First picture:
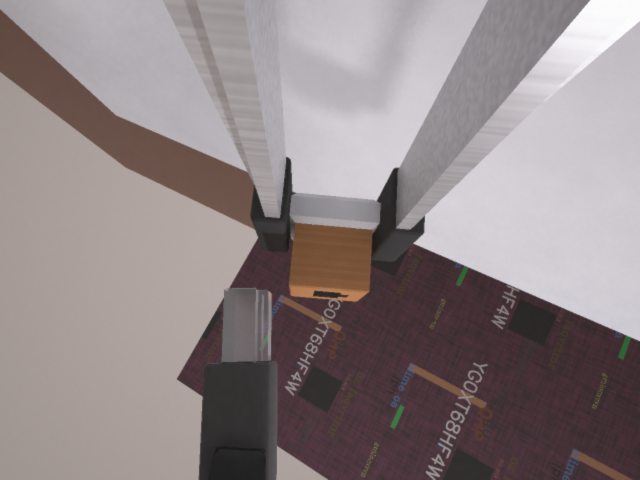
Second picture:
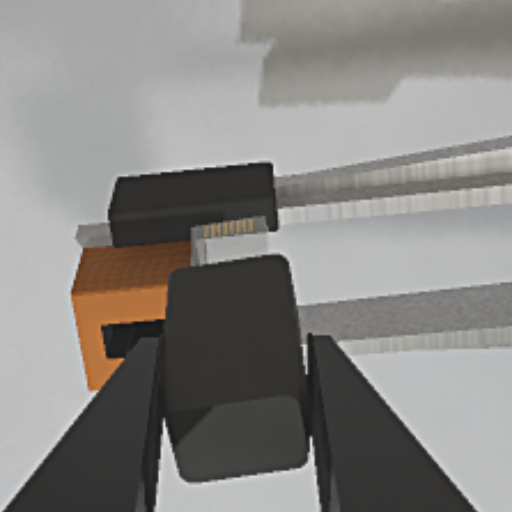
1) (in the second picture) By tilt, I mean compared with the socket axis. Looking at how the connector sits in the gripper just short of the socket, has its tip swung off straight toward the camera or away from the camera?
Its tip has swung 6° toward the camera.

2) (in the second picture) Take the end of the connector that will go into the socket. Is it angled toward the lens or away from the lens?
Toward the lens

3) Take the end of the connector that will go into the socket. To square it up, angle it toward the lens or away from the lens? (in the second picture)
Away from the lens

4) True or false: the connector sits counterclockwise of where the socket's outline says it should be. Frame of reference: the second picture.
True.

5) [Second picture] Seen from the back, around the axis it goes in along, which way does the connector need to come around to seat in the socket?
Clockwise

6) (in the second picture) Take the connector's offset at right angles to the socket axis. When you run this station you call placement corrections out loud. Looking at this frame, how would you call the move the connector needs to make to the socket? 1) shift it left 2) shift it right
1

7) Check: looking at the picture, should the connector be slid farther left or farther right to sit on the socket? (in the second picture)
Farther left

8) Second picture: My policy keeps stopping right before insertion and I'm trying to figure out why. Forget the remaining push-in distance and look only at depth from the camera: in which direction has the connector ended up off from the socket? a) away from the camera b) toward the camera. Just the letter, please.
b
